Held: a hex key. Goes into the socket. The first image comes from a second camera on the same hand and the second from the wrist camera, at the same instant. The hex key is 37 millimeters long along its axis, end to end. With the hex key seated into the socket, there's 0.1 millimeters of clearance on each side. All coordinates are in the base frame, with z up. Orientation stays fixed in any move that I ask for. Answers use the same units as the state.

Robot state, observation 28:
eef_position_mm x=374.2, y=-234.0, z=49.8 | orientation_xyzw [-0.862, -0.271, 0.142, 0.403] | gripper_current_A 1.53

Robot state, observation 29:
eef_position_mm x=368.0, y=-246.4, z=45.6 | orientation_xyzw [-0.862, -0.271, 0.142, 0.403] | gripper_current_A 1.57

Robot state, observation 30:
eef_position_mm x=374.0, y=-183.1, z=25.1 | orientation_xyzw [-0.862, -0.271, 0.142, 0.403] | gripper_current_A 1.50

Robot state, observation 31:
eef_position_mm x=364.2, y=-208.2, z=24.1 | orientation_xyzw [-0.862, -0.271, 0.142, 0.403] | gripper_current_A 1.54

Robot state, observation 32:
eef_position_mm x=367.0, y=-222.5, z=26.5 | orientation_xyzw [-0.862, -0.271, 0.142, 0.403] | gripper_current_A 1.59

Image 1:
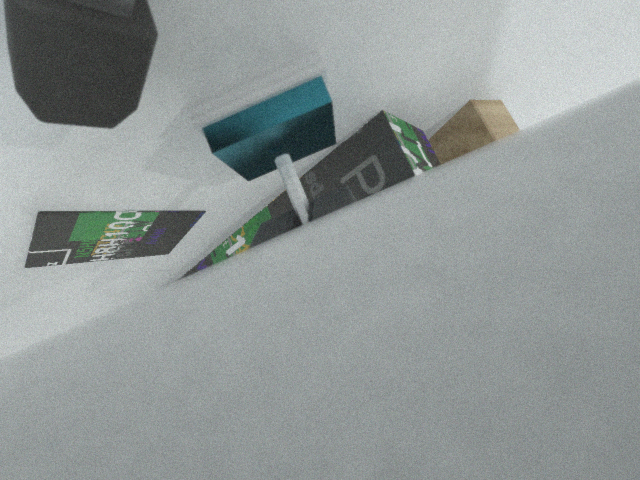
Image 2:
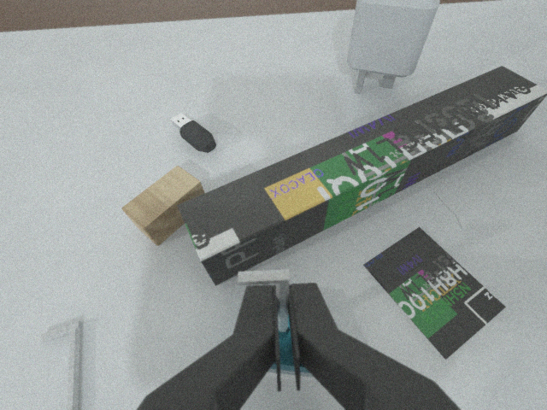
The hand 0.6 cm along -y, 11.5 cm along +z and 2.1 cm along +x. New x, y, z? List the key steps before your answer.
Now at x=367.0, y=-222.5, z=26.5
Move by x=21.0, y=-6.0, z=115.0
x: 367.0 + 21.0 = 388.0
y: -222.5 - 6.0 = -228.5
z: 26.5 + 115.0 = 141.5
Answer: x=388.0, y=-228.5, z=141.5
